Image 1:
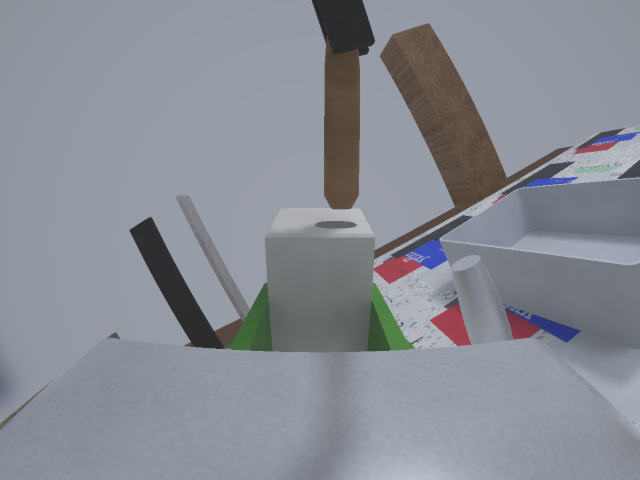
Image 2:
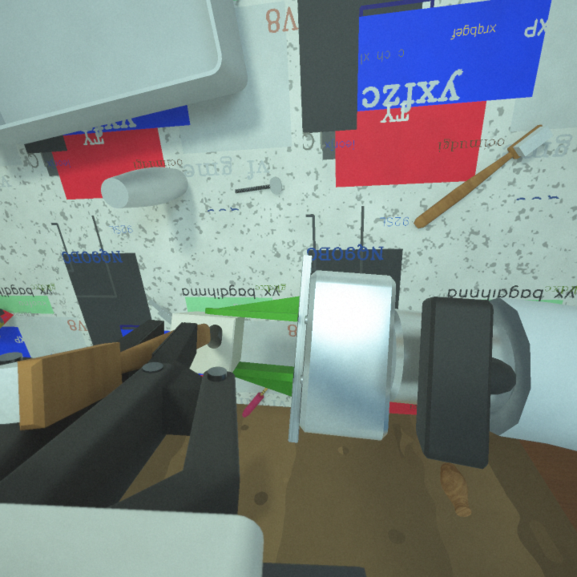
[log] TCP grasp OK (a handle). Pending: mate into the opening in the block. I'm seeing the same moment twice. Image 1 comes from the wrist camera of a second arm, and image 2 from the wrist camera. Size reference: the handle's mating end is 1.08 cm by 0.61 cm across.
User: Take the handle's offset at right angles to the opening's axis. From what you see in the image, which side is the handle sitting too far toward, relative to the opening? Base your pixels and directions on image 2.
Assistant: The left
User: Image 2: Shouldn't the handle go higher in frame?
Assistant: No
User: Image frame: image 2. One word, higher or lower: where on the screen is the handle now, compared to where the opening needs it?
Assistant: higher
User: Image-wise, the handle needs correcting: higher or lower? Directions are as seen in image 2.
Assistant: Lower
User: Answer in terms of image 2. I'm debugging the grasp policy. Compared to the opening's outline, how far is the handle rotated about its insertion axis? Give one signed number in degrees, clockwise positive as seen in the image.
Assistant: -10°
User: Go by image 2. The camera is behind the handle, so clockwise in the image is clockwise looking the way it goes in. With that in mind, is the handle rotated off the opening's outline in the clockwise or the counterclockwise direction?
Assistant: It's rotated off in the counterclockwise direction.
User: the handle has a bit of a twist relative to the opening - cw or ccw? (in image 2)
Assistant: ccw
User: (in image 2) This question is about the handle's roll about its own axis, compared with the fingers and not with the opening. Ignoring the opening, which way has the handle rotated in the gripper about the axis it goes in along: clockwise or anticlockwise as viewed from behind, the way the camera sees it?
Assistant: anticlockwise
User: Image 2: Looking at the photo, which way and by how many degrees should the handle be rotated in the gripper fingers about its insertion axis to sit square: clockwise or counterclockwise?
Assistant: clockwise, 10°
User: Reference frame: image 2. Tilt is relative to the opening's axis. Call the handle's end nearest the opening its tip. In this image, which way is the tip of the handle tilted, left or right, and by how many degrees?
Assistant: Right, 2 degrees
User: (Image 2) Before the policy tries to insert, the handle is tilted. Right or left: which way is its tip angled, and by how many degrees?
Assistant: Right, 2 degrees
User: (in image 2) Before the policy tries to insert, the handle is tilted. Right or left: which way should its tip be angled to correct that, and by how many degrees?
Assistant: Left, 2 degrees
